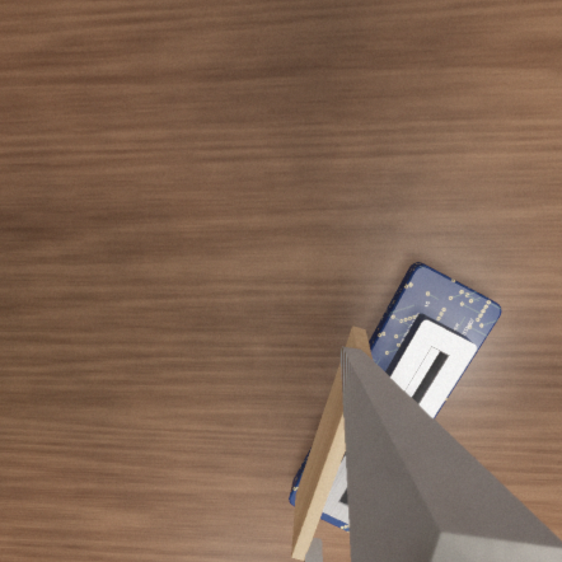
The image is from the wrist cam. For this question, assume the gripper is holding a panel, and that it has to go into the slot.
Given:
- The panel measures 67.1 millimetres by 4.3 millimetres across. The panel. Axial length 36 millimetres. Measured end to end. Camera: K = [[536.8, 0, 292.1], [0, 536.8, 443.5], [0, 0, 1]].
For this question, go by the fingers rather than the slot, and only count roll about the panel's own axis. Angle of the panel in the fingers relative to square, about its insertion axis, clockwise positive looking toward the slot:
+8°

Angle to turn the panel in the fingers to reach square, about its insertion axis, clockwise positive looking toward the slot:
-8°

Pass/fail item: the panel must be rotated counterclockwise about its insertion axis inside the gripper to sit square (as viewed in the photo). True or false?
True

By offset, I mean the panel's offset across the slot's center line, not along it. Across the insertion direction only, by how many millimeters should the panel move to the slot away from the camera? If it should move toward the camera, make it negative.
+11.6 mm

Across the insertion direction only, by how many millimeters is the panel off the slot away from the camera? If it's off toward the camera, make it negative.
-11.6 mm

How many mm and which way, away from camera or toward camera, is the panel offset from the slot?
11.6 mm toward the camera.

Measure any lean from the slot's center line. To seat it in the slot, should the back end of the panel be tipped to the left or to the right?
left

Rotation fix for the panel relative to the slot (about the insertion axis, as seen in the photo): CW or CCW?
CW

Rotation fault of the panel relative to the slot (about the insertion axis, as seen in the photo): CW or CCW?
CCW

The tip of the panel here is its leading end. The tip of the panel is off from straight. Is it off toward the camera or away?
toward

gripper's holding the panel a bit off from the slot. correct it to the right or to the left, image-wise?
to the right

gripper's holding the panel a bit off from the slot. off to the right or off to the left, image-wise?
to the left
